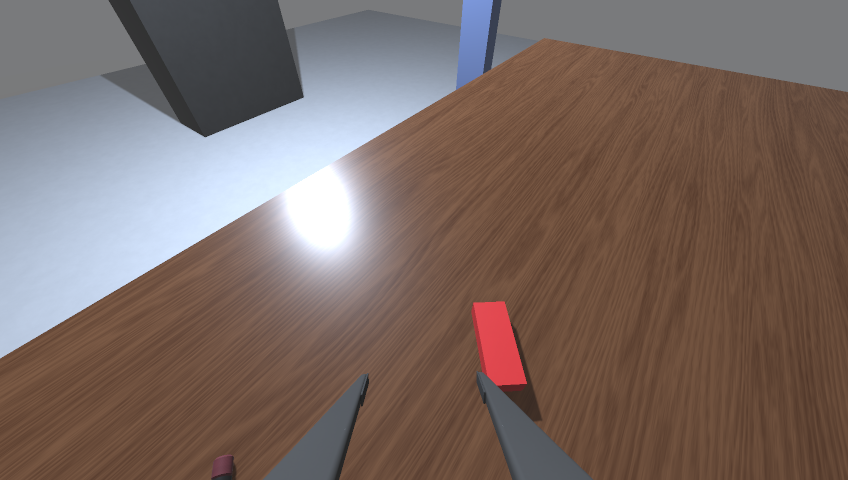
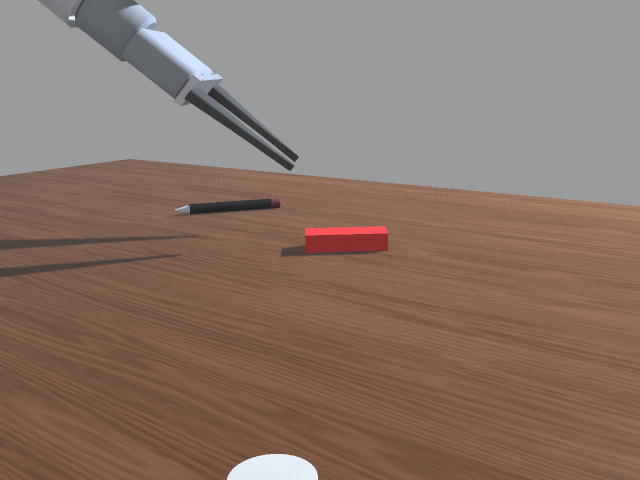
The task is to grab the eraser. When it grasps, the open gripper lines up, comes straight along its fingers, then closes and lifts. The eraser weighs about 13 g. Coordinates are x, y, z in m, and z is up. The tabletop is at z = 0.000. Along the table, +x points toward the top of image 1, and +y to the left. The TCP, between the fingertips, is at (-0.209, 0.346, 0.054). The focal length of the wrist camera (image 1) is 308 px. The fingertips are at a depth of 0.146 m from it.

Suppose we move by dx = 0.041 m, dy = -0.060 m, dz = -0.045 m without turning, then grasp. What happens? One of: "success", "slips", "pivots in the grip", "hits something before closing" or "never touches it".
success

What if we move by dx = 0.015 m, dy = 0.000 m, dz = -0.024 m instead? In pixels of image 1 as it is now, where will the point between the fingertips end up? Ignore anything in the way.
(422, 364)

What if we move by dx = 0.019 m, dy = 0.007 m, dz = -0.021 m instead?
(410, 356)
